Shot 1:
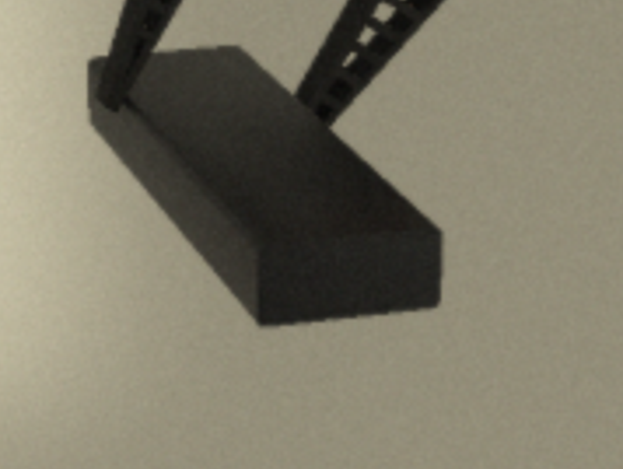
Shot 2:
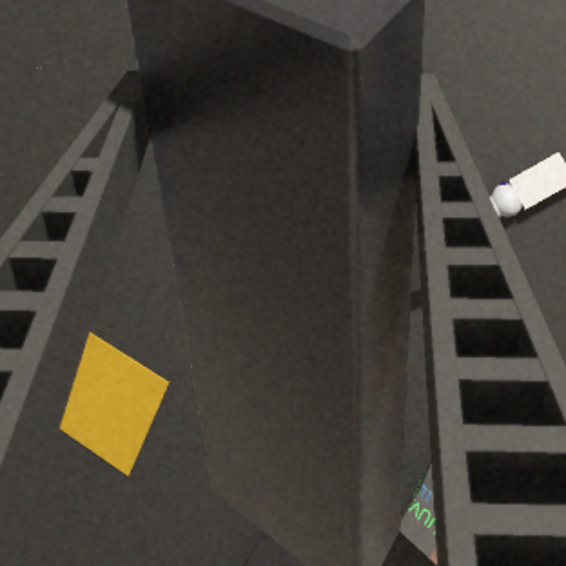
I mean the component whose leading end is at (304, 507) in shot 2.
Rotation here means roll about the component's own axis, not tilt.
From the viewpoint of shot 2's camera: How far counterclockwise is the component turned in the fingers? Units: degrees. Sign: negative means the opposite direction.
-32.0
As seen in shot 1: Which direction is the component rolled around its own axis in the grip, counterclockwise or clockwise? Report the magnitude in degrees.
counterclockwise, 32.0 deg
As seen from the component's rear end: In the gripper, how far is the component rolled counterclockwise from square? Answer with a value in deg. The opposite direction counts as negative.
-32.0
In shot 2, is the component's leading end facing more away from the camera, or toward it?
away
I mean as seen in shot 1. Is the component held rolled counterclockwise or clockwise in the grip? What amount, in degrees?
counterclockwise, 32.0 deg
